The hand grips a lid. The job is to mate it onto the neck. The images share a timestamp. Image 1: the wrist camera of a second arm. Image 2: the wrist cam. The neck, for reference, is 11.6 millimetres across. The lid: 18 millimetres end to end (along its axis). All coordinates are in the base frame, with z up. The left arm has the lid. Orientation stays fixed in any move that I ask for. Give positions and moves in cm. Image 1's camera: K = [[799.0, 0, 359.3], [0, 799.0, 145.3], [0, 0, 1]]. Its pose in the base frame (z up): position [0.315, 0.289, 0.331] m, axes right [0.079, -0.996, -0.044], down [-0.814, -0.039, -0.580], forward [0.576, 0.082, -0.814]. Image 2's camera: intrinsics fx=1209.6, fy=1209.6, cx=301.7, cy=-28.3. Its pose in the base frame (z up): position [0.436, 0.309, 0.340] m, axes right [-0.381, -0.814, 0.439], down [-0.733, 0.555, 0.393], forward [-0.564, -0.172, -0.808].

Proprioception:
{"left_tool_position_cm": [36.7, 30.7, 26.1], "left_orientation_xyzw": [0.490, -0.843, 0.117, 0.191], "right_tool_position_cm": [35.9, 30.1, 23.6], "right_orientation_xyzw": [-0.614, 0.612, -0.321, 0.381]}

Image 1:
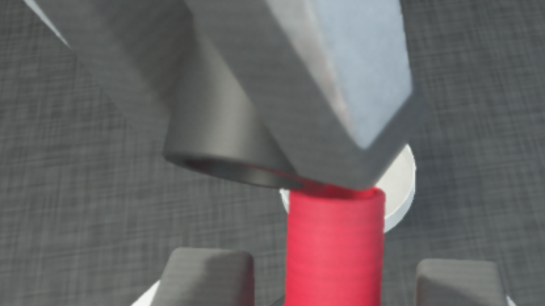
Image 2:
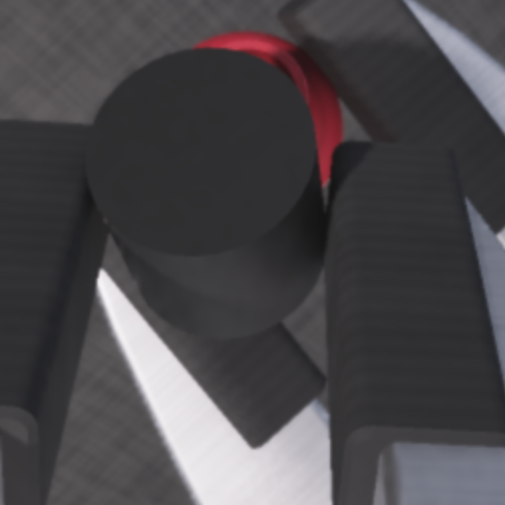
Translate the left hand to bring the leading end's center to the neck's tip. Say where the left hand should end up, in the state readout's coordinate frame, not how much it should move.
[37.1, 29.8, 25.2]
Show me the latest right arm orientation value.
[-0.614, 0.612, -0.321, 0.381]
